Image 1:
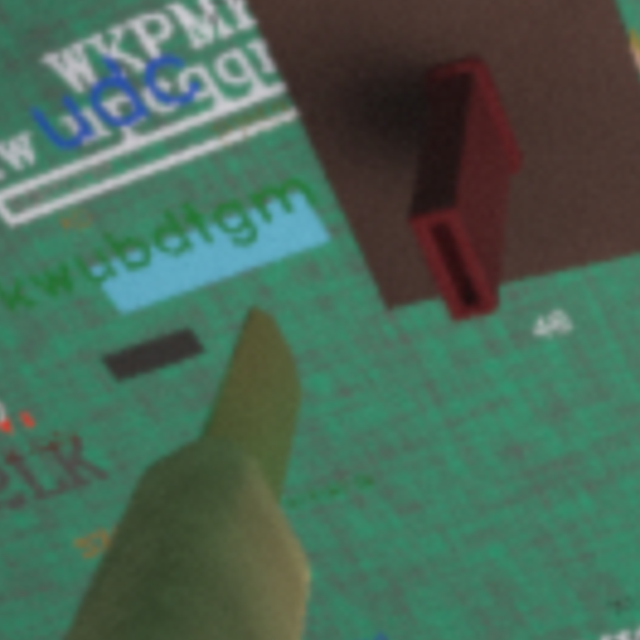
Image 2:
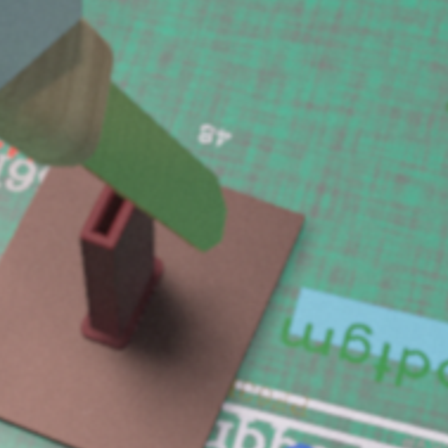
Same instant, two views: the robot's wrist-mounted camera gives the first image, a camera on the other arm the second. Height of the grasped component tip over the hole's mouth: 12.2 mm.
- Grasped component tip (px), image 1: [280, 334]
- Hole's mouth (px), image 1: [453, 267]
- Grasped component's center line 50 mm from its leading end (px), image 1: [241, 469]
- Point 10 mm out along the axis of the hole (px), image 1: [447, 312]
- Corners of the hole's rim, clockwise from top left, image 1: [427, 228], [444, 224], [478, 305], [461, 309]
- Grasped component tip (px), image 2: [223, 226]
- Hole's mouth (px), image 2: [116, 201]
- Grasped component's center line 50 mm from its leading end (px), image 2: [114, 138]
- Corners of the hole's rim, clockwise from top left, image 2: [126, 167], [138, 172], [106, 235], [94, 230]
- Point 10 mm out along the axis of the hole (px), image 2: [114, 172]
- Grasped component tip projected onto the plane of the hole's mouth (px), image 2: [221, 259]
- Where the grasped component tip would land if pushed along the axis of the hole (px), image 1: [296, 279]
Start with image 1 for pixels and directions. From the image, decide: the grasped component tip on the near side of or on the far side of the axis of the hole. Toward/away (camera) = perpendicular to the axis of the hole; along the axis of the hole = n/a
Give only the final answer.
Far side
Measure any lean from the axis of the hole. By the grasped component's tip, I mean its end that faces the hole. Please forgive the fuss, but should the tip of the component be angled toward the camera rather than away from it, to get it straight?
Yes
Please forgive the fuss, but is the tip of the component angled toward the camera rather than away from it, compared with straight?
No
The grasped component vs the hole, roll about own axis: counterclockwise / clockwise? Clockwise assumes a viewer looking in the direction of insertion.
Counterclockwise
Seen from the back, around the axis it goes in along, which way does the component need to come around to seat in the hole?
Clockwise
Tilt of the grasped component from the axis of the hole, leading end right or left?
Left
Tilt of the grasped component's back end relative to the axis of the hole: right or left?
Right
